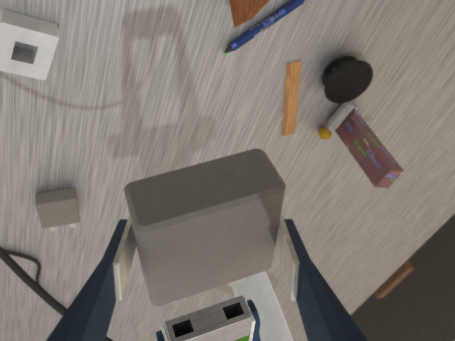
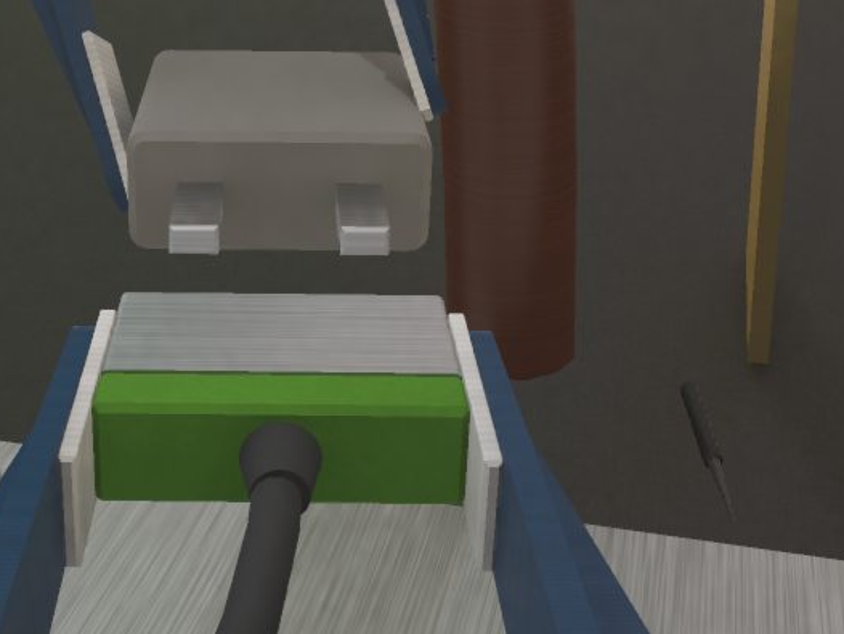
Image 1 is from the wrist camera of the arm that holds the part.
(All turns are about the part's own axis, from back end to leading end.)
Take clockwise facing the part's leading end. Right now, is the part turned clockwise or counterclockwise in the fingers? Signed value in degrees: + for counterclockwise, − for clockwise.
-20
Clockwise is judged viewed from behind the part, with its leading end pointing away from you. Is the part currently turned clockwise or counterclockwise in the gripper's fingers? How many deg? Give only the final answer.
20° counterclockwise
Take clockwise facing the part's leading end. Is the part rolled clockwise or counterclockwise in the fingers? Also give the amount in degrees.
20° clockwise
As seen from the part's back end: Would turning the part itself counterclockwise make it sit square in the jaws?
No
